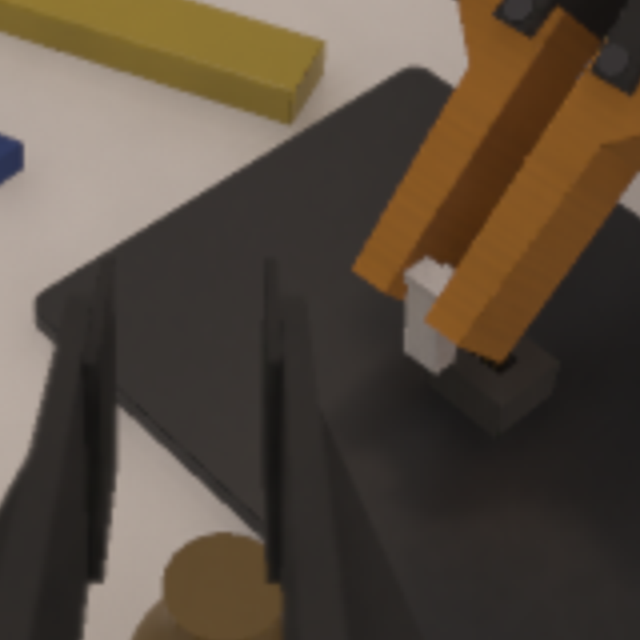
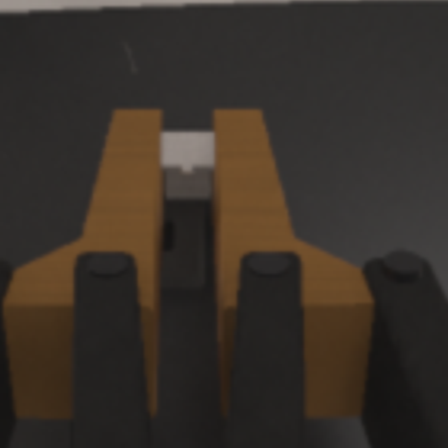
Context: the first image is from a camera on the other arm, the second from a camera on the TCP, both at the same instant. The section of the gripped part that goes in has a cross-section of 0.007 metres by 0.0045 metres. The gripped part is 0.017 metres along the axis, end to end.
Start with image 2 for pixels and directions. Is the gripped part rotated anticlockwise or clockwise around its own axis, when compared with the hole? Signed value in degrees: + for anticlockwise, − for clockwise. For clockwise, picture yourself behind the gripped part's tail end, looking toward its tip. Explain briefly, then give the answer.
Across its tip, its midline runs from [165, 185] to [210, 185]
Matched to the hole, that would run from [165, 185] to [210, 185]
So it's rolled about 0°
Final answer: 0

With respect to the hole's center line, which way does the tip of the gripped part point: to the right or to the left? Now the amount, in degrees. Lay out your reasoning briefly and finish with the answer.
Tip at [187, 185]
10 mm back along its center line: [187, 164]
If it were straight, that would be at [183, 165]
The difference has a component of 4.7 px to the right
At about 6.68 px/mm, that's 4.7 / 6.68 = 0.7 mm
Its tail end leans asin(0.7 / 10) = 4° that way, so its tip points to the left
Final answer: 4° left

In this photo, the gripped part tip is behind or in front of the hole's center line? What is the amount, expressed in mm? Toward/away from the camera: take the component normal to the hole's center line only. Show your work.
Image 2: tip at [187, 185], hole at [150, 236]
Image 1: tip at [428, 355], hole at [492, 353]
Let g be the gap along the axis, d the offset away from image 2's camera, and s the offset to the right in image 2
s ≈ 8.0 mm
In image 2 it looks 5.2 mm out along the axis: 0.28 g + 0.96 d - 0.08 s = 5.2
In image 1 it looks -2.3 mm out along the axis: 0.66 g - 0.72 d + 0.22 s = -2.3
Solving: g = 0.4 mm, d = 6.0 mm
Final answer: 6.0 mm behind
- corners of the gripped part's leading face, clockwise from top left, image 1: [402, 351], [422, 336], [455, 360], [435, 375]
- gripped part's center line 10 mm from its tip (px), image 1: [432, 310]
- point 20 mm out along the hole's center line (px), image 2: [135, 198]
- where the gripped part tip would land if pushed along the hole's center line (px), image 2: [188, 186]
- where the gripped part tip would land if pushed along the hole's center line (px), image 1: [428, 357]

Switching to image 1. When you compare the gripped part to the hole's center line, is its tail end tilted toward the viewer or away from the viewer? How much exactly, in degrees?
2° away
